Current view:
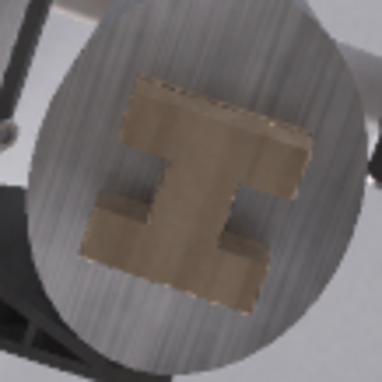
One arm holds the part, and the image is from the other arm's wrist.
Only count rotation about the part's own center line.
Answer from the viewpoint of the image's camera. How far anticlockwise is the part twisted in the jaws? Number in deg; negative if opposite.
1

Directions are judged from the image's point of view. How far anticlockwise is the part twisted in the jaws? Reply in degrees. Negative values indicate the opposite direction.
1
